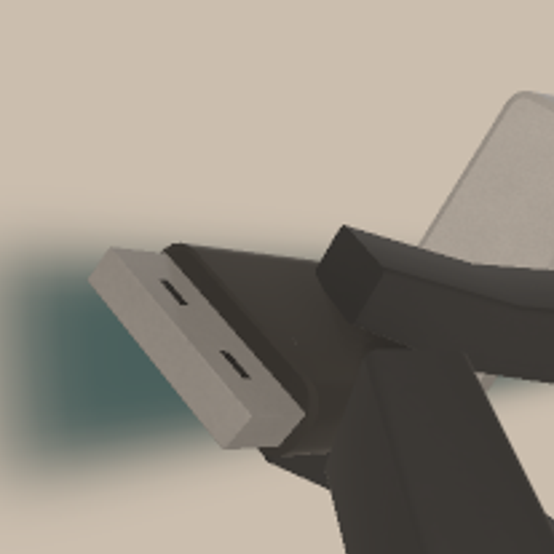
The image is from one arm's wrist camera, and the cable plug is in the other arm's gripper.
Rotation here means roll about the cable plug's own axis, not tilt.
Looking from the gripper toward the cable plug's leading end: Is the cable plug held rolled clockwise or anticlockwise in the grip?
anticlockwise

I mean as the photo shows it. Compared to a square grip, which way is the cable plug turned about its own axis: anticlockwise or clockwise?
clockwise
